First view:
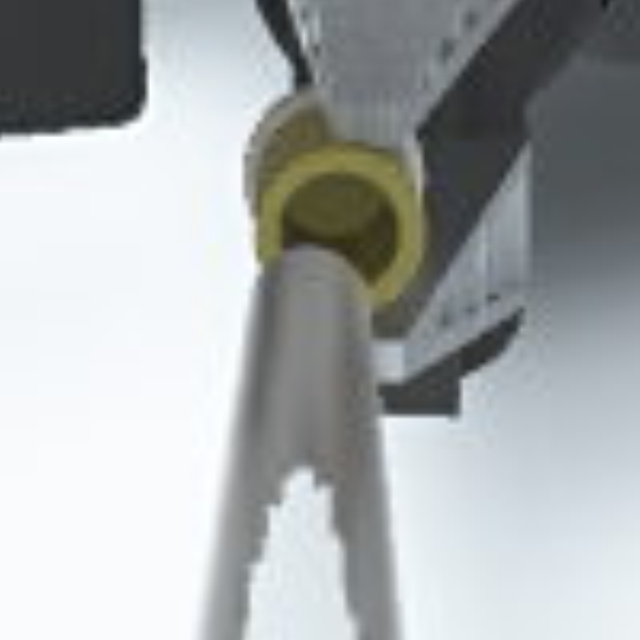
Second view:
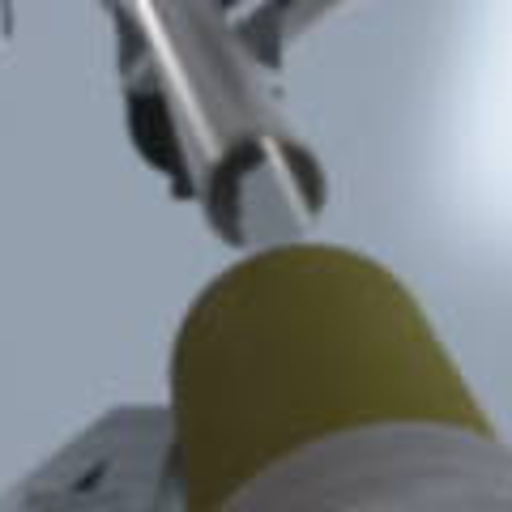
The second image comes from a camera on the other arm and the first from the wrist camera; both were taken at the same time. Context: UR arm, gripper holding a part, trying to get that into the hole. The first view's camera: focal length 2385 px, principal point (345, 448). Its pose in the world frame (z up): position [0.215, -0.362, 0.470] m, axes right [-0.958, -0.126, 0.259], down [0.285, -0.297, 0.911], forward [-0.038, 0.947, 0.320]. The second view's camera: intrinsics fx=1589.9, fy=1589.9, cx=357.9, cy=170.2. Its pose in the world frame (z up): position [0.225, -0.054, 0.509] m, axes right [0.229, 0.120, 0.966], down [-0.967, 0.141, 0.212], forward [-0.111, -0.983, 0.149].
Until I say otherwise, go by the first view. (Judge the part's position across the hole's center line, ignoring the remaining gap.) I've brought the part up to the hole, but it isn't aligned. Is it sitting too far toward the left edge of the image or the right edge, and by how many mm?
The left edge, 3 mm
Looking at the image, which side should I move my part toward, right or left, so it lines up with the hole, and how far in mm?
Right, 3 mm
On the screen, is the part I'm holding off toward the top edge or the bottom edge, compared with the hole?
bottom
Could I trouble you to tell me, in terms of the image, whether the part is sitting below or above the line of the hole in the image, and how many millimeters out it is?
Below, 1 mm
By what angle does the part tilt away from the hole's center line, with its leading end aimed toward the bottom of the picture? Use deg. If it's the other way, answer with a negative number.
1
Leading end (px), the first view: (307, 308)
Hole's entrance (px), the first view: (339, 232)
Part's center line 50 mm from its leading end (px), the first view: (303, 462)
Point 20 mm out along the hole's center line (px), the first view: (343, 275)
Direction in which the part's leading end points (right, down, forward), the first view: [-0.01, -0.24, 0.97]
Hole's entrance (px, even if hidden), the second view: (301, 368)
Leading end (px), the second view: (264, 193)
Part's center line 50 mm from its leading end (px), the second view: (206, 71)
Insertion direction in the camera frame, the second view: [0.16, 0.24, -0.96]
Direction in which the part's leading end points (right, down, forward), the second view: [0.18, 0.25, -0.95]
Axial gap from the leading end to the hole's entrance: 30 mm
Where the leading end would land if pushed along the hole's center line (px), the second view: (313, 318)
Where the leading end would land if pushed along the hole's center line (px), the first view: (305, 241)
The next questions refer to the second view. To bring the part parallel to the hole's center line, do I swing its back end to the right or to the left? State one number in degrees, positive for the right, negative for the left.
1
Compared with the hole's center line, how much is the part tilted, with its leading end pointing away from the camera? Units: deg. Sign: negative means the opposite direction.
1
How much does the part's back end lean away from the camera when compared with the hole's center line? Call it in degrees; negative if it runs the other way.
-1
